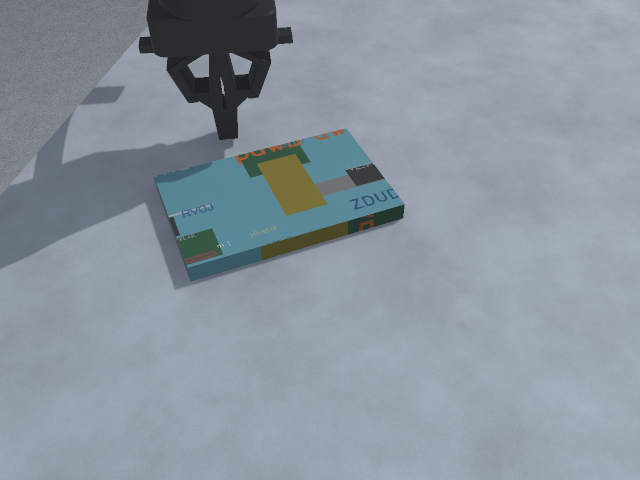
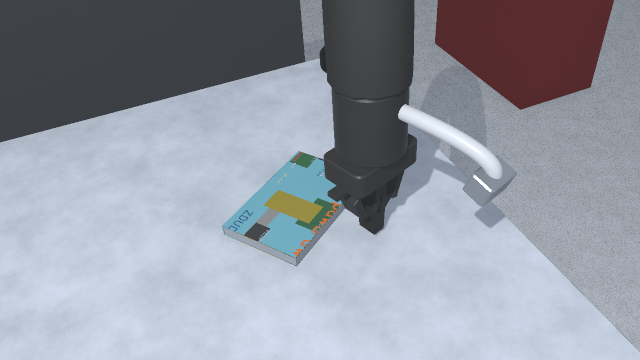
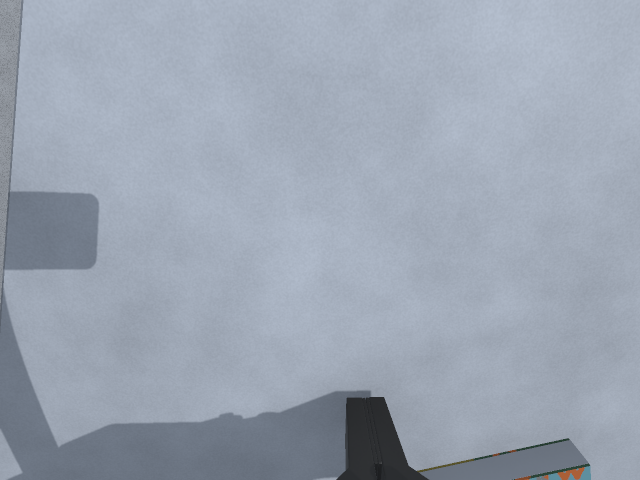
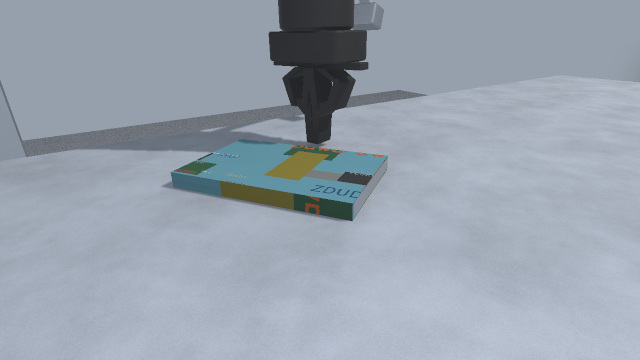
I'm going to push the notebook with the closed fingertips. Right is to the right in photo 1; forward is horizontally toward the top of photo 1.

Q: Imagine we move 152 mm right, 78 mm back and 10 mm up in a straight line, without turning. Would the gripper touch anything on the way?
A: Yes
